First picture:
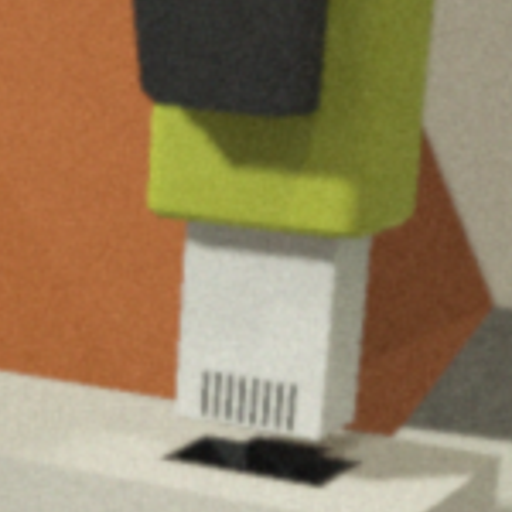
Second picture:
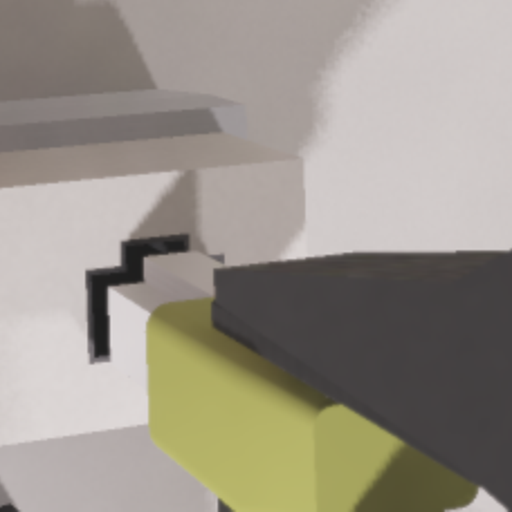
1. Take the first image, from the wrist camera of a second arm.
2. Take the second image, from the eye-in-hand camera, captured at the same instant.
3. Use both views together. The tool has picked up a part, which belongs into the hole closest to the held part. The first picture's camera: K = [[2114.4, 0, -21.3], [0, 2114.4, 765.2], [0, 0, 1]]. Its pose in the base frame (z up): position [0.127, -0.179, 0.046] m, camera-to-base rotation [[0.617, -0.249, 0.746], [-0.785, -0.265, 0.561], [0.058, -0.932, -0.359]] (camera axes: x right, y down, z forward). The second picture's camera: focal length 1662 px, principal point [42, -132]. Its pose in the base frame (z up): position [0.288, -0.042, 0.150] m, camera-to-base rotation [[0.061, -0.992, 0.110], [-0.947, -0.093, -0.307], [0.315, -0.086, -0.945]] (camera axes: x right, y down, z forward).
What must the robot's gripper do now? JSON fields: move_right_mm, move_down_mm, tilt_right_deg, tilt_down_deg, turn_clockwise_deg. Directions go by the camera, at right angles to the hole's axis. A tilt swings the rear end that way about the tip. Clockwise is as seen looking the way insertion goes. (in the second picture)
{"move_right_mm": 0.0, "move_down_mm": 0.0, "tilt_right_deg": 0, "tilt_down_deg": 0, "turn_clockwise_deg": 0}
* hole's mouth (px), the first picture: [260, 460]
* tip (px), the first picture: [264, 420]
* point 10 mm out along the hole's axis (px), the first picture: [270, 329]
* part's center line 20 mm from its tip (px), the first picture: [285, 146]
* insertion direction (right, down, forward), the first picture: [-0.02, 0.91, 0.42]
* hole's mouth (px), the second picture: [157, 308]
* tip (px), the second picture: [171, 316]
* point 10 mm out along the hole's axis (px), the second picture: [203, 337]
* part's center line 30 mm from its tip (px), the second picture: [340, 421]
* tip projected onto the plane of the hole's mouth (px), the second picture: [157, 308]
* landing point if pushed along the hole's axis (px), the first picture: [261, 460]
